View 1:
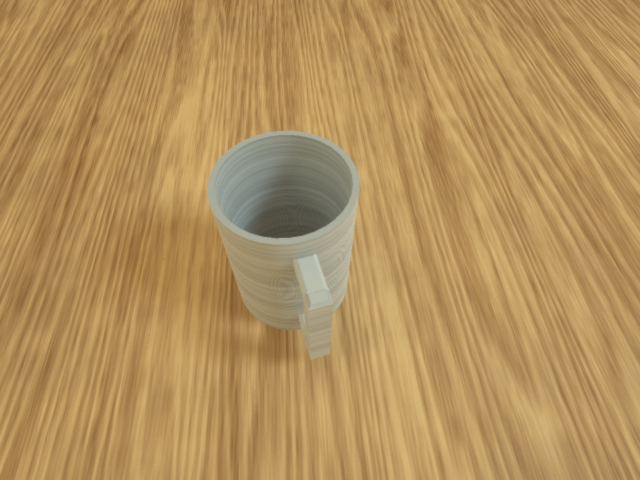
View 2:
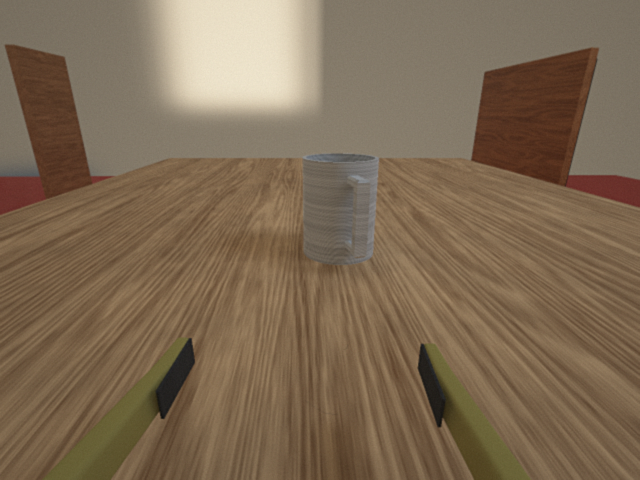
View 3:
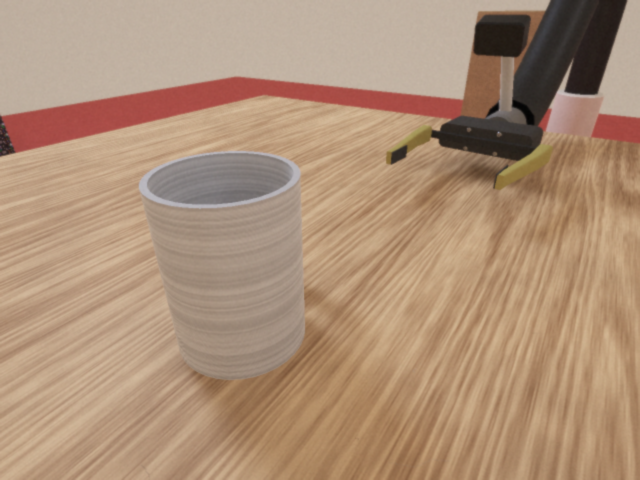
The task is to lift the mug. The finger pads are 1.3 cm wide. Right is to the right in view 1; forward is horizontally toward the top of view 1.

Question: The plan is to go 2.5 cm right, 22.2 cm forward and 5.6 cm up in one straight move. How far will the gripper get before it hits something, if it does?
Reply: All the way
